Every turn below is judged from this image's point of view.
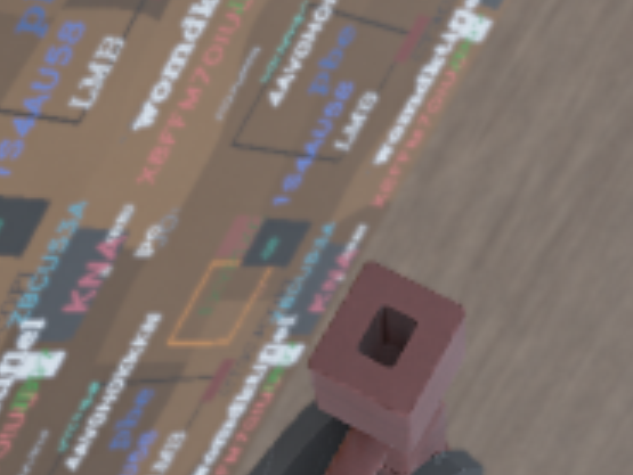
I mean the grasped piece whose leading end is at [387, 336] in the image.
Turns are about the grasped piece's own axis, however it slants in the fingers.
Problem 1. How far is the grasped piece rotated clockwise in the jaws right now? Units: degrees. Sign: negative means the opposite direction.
-17
